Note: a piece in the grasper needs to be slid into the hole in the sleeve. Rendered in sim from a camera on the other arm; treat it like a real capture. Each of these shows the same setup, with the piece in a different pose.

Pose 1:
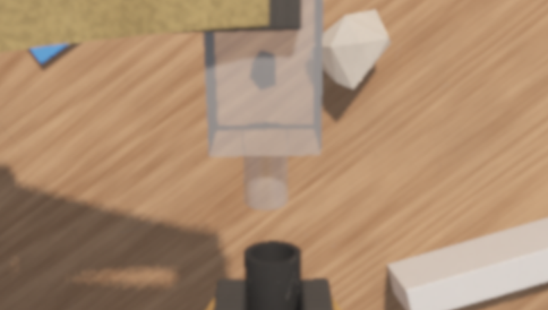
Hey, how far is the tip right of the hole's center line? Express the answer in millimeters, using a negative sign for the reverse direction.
-2
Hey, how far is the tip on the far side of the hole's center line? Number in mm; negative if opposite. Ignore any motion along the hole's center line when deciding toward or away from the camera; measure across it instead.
2
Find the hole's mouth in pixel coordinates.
(272, 252)

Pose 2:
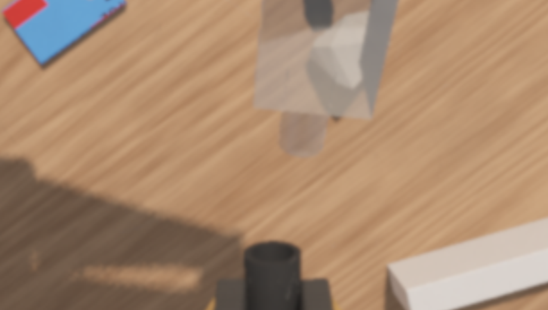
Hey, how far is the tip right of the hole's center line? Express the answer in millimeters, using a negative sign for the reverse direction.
7
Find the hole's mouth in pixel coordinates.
(272, 252)

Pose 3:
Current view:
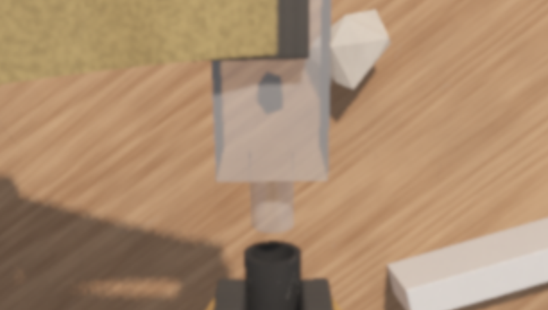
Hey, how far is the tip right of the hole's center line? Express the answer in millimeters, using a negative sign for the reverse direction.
0
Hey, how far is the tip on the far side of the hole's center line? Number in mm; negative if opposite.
0
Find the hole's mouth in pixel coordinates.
(272, 252)

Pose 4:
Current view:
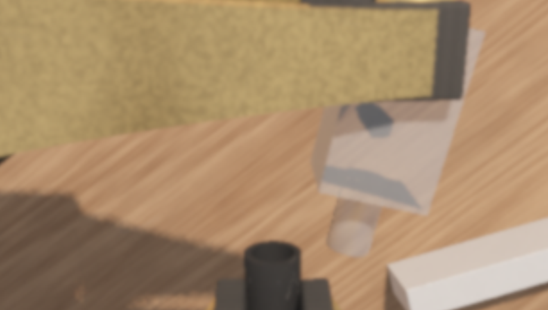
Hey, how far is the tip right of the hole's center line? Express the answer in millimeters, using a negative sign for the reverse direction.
19
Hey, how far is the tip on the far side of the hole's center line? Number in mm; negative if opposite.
-2
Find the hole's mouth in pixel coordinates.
(272, 252)

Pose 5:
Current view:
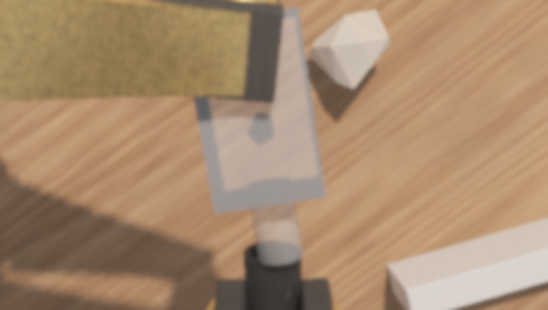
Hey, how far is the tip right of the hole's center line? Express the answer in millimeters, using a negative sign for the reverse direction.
2
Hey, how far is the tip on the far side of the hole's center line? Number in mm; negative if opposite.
-7
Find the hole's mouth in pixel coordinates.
(272, 252)

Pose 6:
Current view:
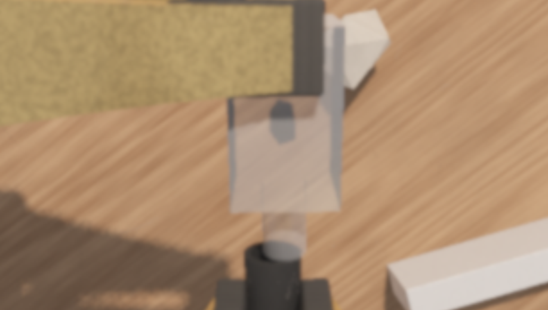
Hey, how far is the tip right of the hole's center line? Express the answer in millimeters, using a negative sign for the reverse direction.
3
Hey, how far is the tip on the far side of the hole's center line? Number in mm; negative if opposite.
0
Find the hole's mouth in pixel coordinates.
(272, 252)

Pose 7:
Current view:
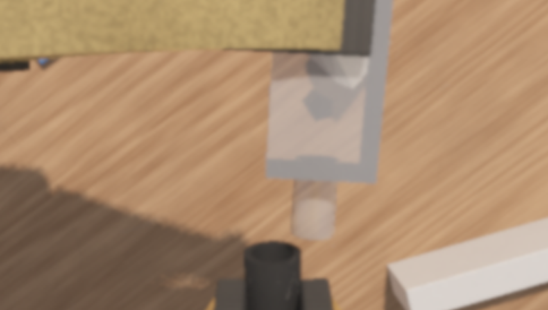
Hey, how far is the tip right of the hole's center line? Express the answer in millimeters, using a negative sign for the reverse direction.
10
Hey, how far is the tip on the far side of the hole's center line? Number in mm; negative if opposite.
0
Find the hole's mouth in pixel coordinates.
(272, 252)

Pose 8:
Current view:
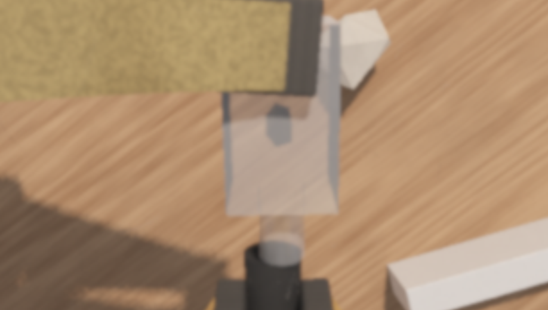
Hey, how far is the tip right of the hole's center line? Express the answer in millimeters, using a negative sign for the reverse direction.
2
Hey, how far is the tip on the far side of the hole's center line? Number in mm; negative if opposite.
-4
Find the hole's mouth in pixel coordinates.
(272, 252)
